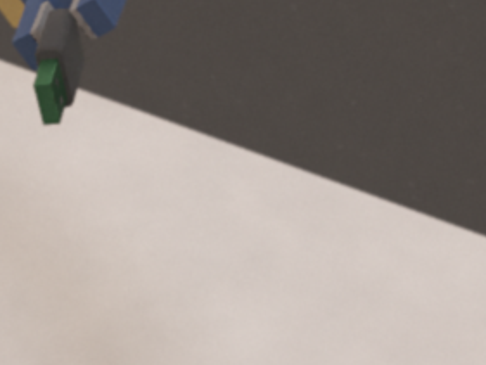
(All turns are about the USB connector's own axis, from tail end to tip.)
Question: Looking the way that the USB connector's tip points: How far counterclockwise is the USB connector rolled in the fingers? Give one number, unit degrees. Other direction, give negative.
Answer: +23
